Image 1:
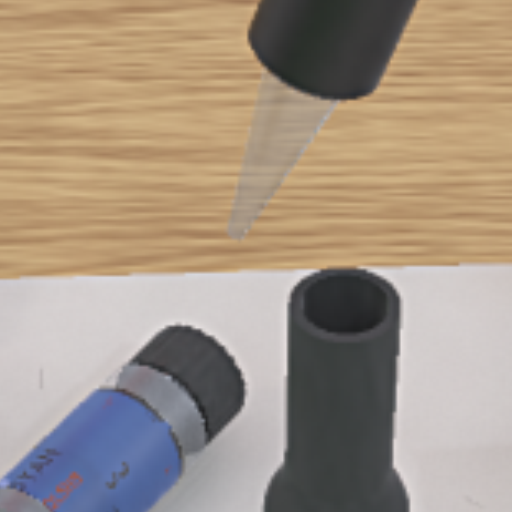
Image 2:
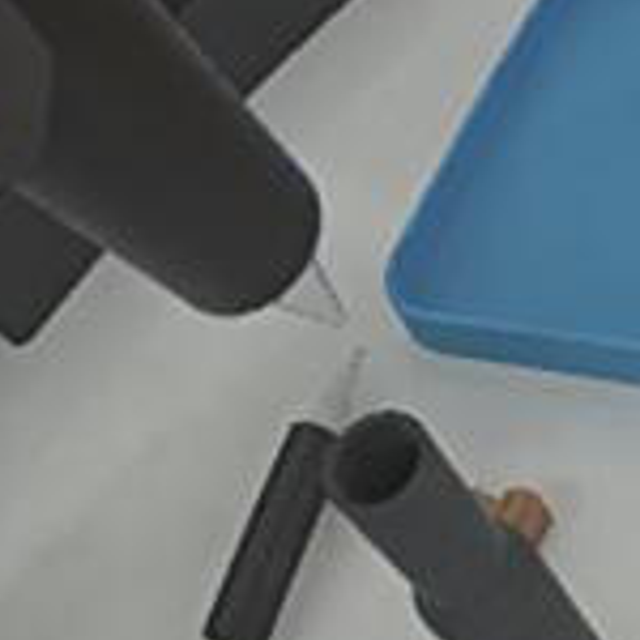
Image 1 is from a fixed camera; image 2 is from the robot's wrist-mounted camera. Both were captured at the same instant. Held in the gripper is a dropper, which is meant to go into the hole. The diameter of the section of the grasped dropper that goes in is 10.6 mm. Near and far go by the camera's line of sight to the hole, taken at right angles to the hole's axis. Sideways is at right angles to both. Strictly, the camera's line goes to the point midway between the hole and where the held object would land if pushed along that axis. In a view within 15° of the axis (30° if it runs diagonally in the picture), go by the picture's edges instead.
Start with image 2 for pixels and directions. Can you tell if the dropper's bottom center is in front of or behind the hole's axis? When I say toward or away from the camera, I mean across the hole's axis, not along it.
behind
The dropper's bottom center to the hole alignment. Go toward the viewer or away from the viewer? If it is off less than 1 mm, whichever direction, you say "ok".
toward
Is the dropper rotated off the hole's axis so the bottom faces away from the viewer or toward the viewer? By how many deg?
18° away
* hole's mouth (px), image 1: (345, 304)
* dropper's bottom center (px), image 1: (234, 234)
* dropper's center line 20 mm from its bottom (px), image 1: (291, 105)
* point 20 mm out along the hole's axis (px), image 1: (350, 176)
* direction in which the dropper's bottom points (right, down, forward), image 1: [-0.36, 0.77, 0.53]
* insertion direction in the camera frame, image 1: [-0.03, 0.80, 0.61]
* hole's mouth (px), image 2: (376, 462)
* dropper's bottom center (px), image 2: (338, 319)
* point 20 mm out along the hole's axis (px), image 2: (300, 370)
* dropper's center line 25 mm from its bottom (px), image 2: (252, 243)
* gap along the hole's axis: 10 mm
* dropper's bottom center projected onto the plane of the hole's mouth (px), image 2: (373, 367)
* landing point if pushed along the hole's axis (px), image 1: (234, 299)
